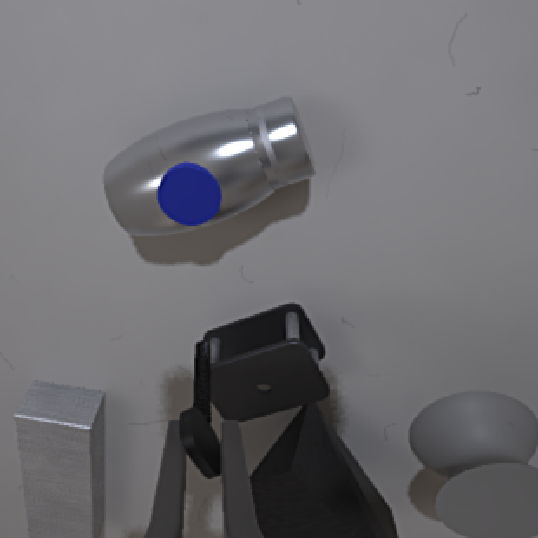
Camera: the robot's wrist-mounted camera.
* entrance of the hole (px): [263, 389]
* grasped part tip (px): [202, 346]
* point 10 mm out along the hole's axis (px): [263, 410]
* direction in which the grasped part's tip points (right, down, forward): [-0.01, -0.37, 0.93]
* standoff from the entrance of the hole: 24 mm
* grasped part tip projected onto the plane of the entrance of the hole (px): [211, 298]
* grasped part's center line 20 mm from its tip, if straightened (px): [193, 397]
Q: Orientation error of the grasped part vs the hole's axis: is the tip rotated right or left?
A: left
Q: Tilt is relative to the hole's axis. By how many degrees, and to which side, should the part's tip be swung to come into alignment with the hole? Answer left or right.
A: 7.0 degrees, right
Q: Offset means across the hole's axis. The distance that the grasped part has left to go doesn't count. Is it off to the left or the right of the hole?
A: left
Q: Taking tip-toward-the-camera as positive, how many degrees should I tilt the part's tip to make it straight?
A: 4.6 degrees
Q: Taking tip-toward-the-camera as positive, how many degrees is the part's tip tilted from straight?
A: -4.6 degrees
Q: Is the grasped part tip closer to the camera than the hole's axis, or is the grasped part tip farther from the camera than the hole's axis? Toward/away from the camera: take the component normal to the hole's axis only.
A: closer
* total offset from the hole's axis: 47 mm
